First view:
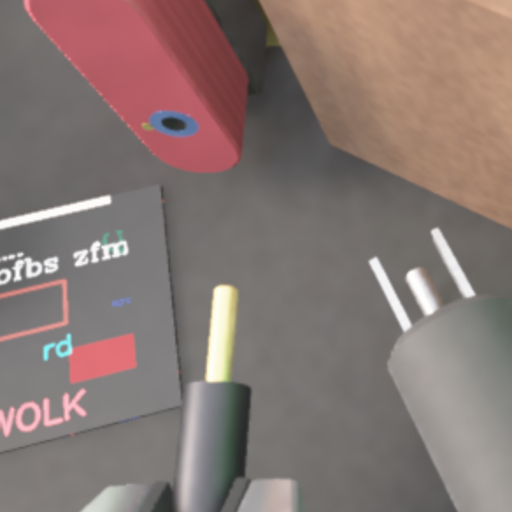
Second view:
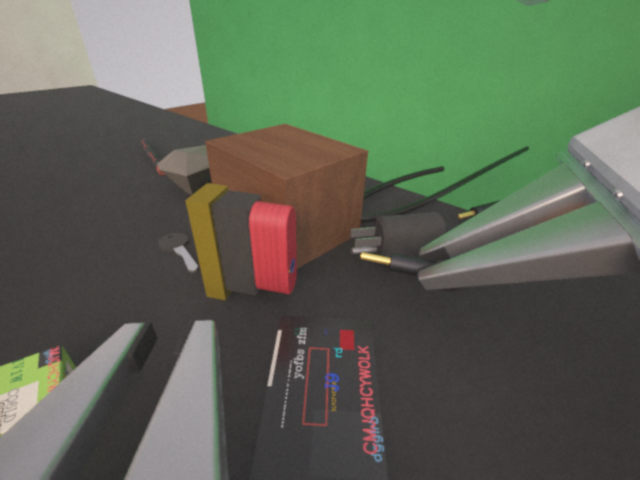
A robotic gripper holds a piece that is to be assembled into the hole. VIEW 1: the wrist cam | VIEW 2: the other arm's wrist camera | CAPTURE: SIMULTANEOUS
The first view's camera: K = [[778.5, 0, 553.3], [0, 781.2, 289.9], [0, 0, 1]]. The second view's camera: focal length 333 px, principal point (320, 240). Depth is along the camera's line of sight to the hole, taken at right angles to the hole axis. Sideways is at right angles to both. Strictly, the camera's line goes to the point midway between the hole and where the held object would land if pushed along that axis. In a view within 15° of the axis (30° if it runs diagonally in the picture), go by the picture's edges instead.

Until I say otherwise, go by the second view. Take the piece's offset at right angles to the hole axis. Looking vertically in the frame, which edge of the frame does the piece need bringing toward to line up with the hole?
The bottom edge
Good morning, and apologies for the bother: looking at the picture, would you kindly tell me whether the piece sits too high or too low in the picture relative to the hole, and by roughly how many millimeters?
Too high, by 12.8 mm
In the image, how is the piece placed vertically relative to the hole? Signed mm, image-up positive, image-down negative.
+12.8 mm
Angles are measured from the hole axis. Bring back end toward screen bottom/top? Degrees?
Toward screen top, 3°
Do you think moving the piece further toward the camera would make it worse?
No
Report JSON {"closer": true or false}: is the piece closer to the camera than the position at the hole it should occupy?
{"closer": false}
